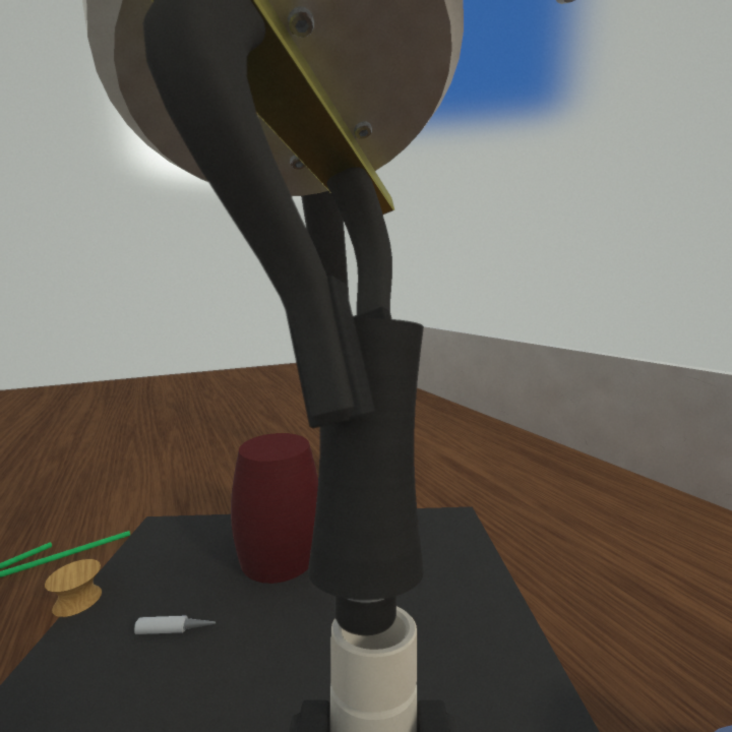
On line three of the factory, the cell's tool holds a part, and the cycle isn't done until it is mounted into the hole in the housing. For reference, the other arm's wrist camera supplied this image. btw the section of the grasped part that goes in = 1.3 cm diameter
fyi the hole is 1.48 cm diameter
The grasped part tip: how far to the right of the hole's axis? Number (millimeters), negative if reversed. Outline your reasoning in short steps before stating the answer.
Tip at [365, 616], hole at [374, 624]
Gap along the axis ≈ 5.8 mm
Pushed straight in, it lands at [365, 645]
Its miss has a component of 8.4 px to the left
Scale that way ≈ 4.53 px/mm
Offset = 8.4 / 4.53 = 1.9 mm
So: -1.9
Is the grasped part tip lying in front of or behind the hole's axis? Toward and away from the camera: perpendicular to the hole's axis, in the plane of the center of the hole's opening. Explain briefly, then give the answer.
Tip at [365, 616], hole at [374, 624]
Gap along the axis ≈ 5.8 mm
Pushed straight in, it lands at [365, 645]
Its miss has a component of 20.2 px toward the viewer
Scale that way ≈ 2.97 px/mm
Offset = 20.2 / 2.97 = 6.8 mm
So: In front
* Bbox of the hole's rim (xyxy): [341, 606, 406, 647]
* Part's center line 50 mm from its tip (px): [367, 381]
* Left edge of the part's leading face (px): [336, 616]
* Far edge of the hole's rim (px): [373, 606]
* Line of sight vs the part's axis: 60°
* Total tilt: 0°
